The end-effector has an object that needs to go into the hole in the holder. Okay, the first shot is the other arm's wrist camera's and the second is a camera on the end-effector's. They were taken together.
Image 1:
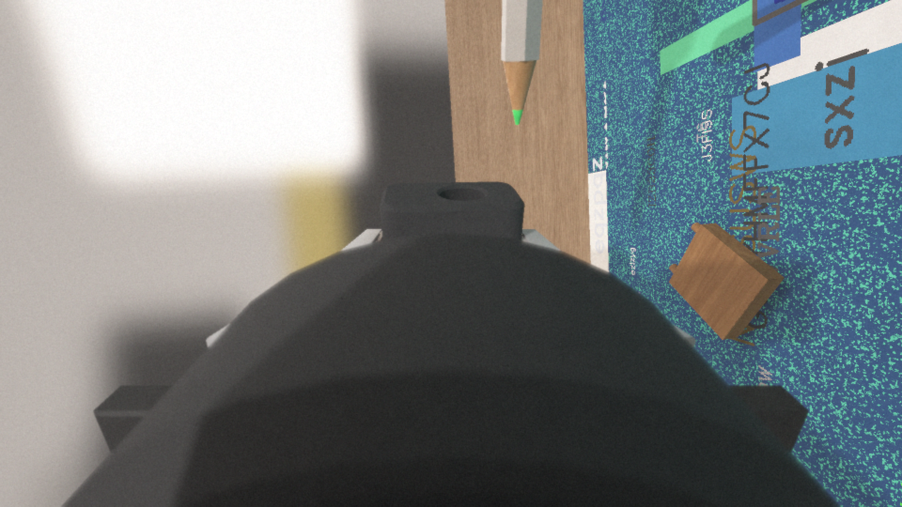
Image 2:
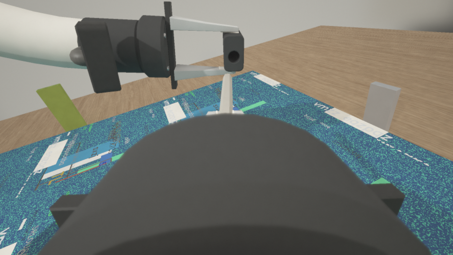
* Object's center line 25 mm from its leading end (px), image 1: (521, 10)
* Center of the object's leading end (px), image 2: (227, 73)
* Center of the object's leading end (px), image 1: (517, 124)
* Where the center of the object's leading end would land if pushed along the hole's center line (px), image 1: (511, 200)
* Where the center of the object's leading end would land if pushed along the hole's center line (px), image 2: (227, 68)

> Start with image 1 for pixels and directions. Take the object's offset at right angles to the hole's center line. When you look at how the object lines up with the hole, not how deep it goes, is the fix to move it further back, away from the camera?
Yes

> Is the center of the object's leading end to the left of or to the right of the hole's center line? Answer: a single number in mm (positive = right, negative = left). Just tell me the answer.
14
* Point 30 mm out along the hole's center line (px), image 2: (235, 64)
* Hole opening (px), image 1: (462, 192)
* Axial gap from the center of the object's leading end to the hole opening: 20 mm
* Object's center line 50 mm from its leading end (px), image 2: (227, 88)
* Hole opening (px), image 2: (234, 57)
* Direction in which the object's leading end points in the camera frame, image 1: [0.04, 0.88, 0.48]
